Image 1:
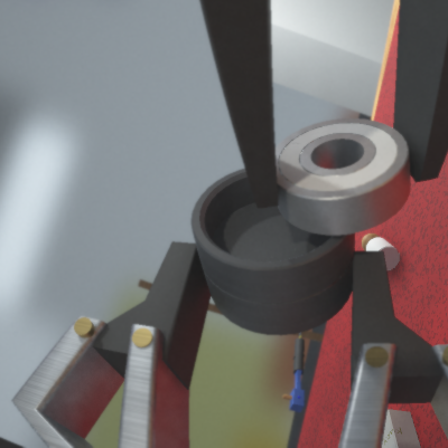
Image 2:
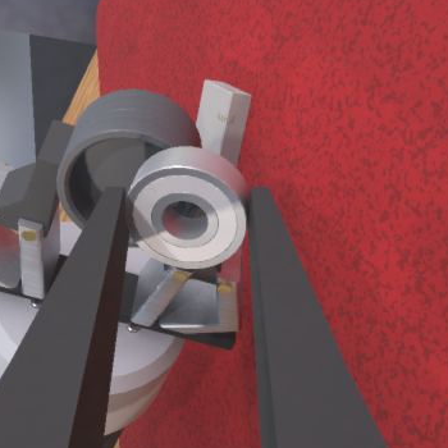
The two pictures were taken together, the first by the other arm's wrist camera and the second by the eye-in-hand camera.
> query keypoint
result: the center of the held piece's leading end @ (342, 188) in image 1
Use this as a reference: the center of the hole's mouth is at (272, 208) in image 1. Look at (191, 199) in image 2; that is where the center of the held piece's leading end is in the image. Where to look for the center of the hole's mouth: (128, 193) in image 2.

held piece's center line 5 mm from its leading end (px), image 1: (340, 171)

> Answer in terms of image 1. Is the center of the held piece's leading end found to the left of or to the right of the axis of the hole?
right
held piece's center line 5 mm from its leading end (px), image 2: (188, 210)
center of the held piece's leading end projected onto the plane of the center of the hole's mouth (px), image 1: (343, 196)
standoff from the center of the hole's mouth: 2.3 mm
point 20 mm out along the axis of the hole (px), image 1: (263, 133)

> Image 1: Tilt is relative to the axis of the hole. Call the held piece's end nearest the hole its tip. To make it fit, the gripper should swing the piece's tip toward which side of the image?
Left

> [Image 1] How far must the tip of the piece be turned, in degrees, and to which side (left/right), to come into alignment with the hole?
7.0 degrees, left

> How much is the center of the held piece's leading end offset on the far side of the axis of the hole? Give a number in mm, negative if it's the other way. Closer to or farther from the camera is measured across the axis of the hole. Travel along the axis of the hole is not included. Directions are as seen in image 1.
3.1

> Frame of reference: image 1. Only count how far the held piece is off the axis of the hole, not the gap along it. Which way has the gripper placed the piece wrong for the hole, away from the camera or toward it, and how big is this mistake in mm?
Away from the camera, 3.1 mm.
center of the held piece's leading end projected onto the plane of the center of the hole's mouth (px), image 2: (191, 194)
